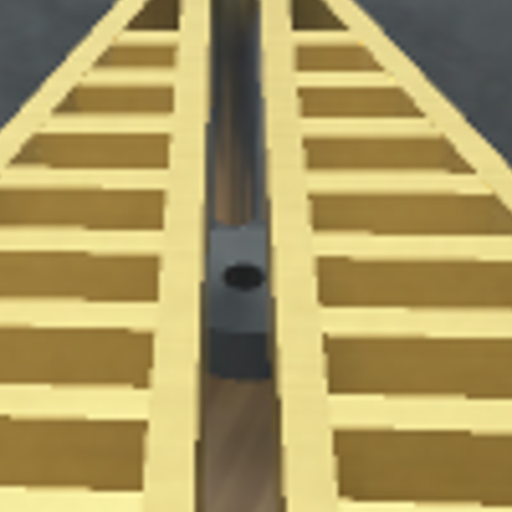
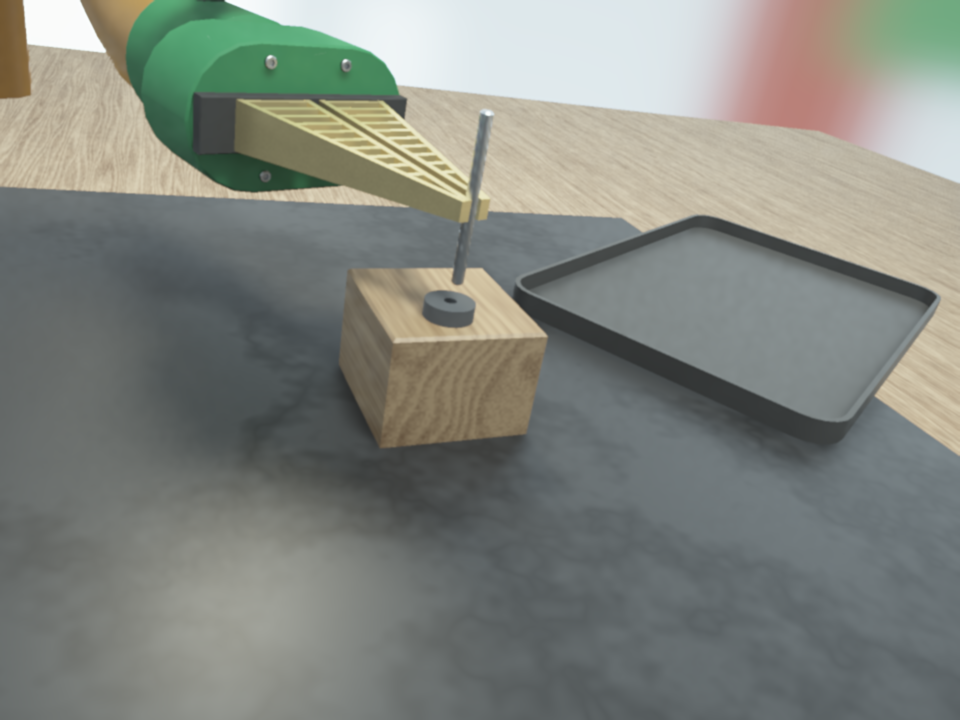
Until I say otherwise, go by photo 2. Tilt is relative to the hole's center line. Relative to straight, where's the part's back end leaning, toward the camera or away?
It's leaning toward the camera.
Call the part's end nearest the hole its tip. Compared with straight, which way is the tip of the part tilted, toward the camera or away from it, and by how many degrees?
Away from the camera, 1.7°
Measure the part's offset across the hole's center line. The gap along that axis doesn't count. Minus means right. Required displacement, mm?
1.4 mm
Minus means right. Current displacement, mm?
-1.4 mm
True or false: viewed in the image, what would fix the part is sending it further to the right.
False
